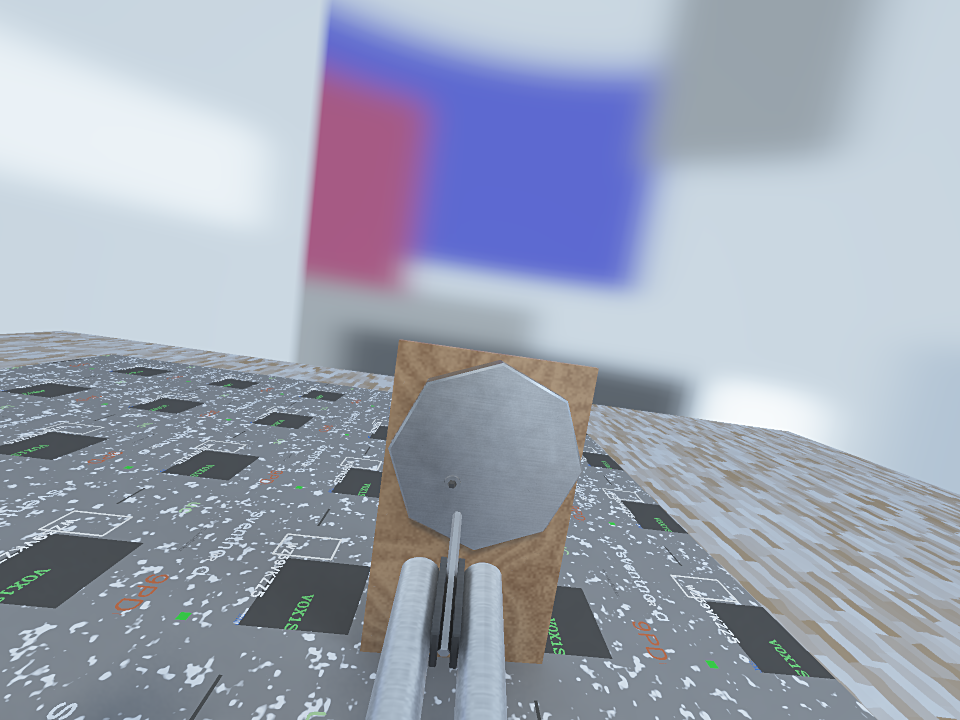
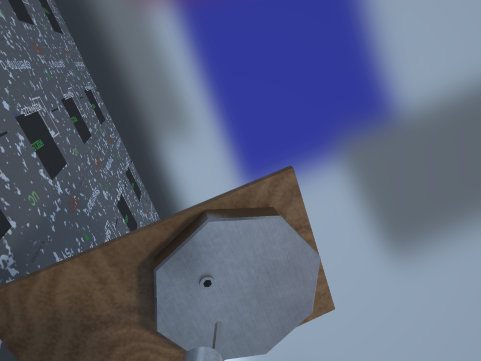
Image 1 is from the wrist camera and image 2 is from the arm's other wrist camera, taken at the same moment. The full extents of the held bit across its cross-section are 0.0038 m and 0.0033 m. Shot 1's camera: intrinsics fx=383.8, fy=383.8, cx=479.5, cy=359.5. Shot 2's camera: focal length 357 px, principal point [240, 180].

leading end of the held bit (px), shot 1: [457, 514]
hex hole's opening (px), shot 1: [452, 484]
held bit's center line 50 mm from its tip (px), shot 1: [444, 642]
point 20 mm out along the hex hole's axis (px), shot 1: [452, 505]
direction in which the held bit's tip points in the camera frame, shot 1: [0.02, -0.36, 0.93]
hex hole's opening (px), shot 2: [207, 283]
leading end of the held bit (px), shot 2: [219, 324]
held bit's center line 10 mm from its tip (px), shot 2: [217, 341]
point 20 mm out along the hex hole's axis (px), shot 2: [213, 309]
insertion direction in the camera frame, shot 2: [-0.23, -0.32, 0.92]
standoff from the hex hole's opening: 27.9 mm
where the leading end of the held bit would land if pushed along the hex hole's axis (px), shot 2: [209, 286]
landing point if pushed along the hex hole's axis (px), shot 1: [456, 483]
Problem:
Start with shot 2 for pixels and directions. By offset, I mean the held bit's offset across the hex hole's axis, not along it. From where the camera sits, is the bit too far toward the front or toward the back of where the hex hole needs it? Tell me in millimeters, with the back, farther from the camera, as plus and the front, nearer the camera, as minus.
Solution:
+2.0 mm
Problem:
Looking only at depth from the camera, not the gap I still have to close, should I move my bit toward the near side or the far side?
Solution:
Toward the near side.
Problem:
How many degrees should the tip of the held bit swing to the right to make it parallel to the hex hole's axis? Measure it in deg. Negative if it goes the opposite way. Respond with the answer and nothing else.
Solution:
-14
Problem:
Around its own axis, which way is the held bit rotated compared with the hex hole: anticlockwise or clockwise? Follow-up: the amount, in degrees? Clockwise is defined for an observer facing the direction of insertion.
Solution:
Unclear from this view: somewhere between 6 degrees clockwise and 25 degrees anticlockwise. I'd look again from closer, or from another side.
